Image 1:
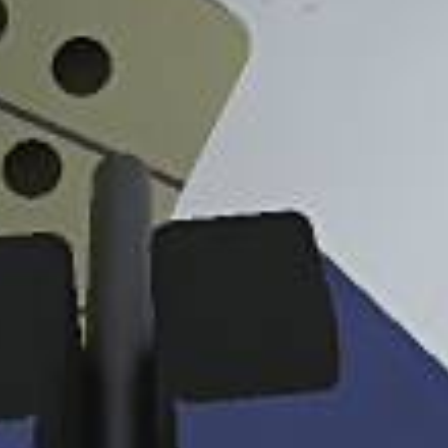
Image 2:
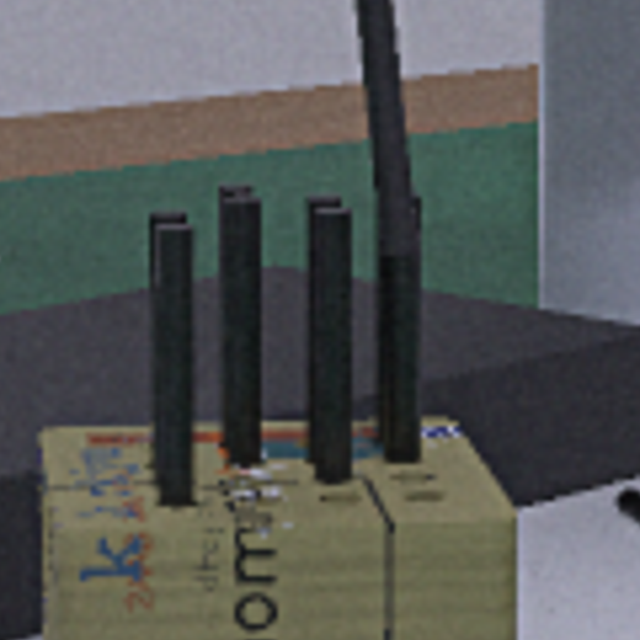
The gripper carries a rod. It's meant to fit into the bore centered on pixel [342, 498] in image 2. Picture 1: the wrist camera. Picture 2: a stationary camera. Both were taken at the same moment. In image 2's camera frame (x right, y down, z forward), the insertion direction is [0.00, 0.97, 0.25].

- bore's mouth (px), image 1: [32, 169]
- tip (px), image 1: [121, 181]
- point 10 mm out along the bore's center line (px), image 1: [44, 196]
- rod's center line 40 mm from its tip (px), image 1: [121, 373]
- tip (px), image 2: [400, 253]
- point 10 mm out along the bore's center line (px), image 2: [342, 414]
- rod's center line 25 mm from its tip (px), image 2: [377, 34]
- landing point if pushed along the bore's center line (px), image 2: [399, 498]
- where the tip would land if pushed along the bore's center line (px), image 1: [75, 103]
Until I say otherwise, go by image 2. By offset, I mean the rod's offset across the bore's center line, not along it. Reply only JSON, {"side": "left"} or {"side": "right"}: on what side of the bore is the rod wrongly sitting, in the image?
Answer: {"side": "right"}
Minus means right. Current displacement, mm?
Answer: -6.6 mm
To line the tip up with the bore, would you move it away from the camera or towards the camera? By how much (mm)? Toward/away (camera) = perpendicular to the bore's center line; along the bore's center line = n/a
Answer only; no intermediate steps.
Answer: 0.0 mm
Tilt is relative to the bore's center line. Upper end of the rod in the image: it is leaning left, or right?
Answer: left
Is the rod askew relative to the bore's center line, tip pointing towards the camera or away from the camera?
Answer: towards
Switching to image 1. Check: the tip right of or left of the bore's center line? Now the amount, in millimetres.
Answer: right, 3.8 mm
